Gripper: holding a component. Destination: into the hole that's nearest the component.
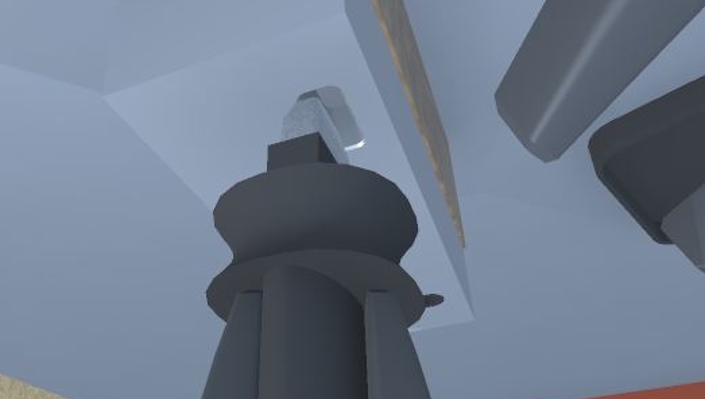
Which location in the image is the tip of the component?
(316, 120)
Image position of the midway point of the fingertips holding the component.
(315, 300)
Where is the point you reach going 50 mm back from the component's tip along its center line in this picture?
(318, 353)
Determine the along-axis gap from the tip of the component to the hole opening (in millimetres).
6.5 mm
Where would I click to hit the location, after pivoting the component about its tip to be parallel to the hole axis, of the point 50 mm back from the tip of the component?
(327, 352)
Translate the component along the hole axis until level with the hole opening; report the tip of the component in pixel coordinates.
(315, 96)
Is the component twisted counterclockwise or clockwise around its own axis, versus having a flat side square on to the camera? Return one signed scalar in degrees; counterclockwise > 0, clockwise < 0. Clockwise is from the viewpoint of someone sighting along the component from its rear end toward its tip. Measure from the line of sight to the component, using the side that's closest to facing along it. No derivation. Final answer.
22
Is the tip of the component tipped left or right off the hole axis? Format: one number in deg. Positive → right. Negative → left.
2
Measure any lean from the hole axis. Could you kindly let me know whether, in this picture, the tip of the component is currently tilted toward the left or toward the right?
The tip is tilted toward the right.
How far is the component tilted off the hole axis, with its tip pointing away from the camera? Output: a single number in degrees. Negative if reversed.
0
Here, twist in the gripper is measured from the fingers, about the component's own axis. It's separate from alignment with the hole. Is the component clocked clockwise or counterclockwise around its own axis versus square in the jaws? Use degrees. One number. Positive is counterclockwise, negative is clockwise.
22
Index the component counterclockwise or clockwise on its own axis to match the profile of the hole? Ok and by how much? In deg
clockwise, 1°
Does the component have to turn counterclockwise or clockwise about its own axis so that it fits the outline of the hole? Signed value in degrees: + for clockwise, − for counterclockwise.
1
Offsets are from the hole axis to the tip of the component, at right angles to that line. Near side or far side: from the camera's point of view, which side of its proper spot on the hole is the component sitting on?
Near side
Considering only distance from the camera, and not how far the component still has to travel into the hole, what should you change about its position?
Move it farther from the camera
